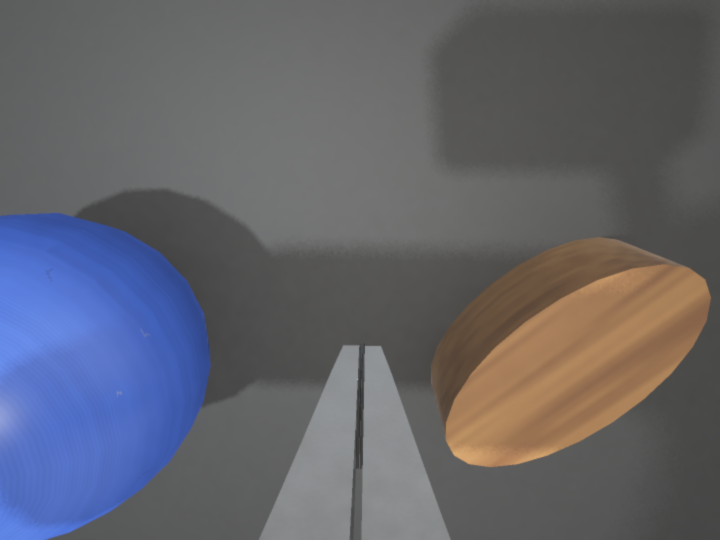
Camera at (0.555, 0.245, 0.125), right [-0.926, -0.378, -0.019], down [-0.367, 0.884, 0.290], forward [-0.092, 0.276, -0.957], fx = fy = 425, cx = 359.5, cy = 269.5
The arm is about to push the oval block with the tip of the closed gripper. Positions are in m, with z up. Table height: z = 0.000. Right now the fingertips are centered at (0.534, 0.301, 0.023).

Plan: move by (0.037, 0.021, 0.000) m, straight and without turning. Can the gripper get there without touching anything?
No.

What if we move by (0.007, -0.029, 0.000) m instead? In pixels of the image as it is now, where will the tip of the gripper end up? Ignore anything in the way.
(379, 265)

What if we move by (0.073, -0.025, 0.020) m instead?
(55, 183)

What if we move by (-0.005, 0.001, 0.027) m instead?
(381, 445)
